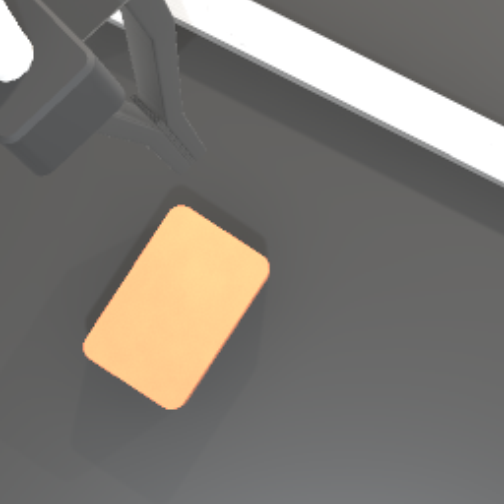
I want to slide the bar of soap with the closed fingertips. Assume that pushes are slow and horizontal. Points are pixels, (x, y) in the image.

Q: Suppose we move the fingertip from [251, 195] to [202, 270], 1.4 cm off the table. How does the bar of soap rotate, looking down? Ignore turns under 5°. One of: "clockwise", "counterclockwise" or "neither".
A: neither
